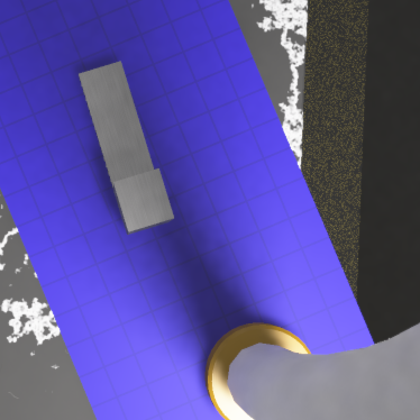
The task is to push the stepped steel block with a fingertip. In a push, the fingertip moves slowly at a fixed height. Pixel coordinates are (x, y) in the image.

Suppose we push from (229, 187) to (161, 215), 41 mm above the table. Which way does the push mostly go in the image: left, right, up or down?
left

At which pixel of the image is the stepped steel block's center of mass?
(132, 172)

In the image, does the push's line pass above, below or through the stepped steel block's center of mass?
Below it

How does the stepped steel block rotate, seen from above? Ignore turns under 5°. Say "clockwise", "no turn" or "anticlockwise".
clockwise
